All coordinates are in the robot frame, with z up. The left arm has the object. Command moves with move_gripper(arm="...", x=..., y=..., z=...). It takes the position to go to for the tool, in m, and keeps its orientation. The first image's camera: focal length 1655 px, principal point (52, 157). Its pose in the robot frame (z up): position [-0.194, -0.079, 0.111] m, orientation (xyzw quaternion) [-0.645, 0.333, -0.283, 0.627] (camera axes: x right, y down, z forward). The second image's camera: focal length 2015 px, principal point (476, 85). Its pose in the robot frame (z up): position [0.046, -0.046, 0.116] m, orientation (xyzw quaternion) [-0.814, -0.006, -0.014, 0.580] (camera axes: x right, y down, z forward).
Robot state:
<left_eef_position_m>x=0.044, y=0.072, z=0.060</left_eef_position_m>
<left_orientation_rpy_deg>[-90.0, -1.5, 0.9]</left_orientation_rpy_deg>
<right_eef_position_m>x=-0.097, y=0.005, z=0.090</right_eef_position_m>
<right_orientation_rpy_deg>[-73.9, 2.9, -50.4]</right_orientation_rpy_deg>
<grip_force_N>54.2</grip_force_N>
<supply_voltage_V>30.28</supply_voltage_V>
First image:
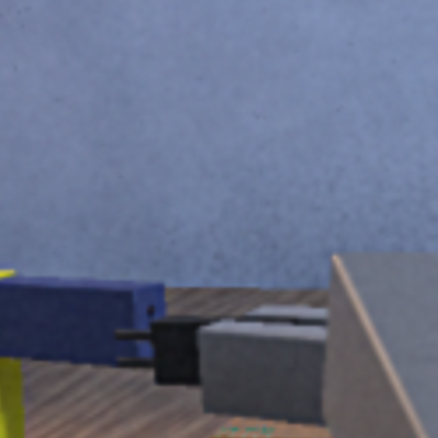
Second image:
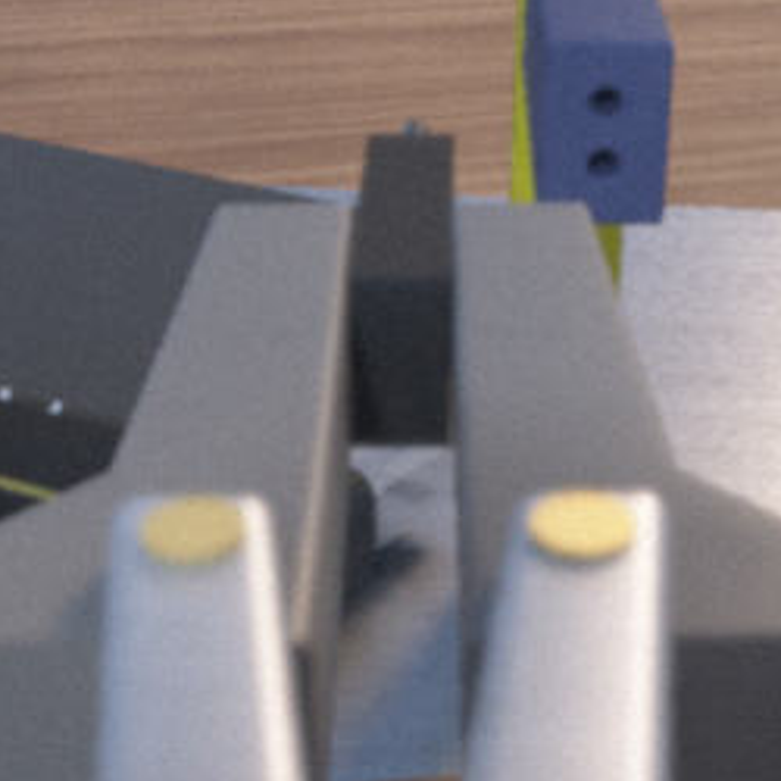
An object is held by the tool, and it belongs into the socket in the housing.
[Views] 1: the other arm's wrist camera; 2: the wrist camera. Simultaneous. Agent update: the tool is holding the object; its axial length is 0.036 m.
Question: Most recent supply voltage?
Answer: 30.28 V
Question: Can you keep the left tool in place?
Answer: move_gripper(arm="left", x=0.044, y=0.072, z=0.060)
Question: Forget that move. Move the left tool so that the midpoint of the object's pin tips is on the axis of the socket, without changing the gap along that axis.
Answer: move_gripper(arm="left", x=0.058, y=0.072, z=0.062)
